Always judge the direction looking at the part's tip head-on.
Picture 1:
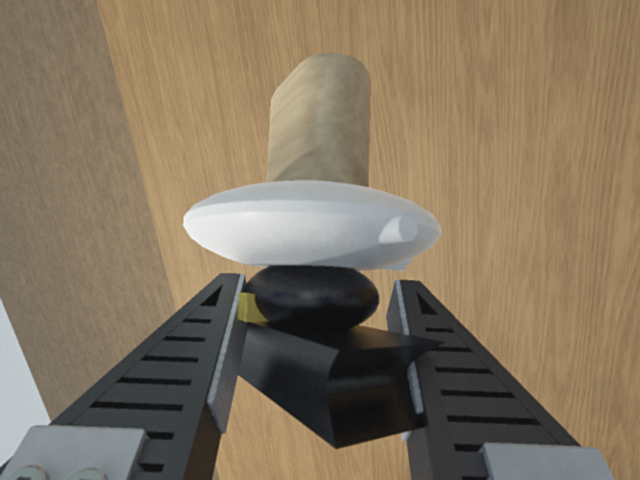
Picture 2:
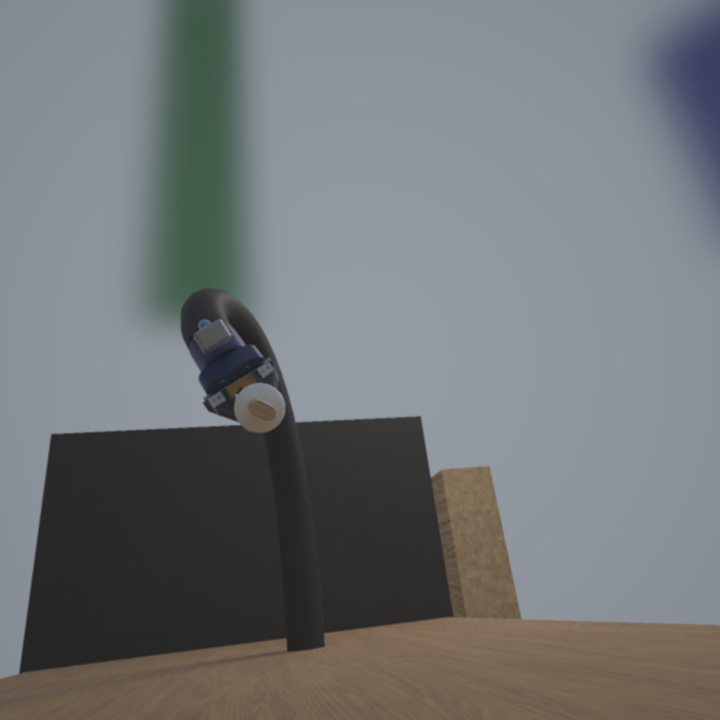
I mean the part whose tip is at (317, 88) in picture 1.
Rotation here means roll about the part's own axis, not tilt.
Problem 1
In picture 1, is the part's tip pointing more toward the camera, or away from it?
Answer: Away
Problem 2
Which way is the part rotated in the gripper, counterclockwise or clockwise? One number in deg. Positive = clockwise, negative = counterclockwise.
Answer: -31
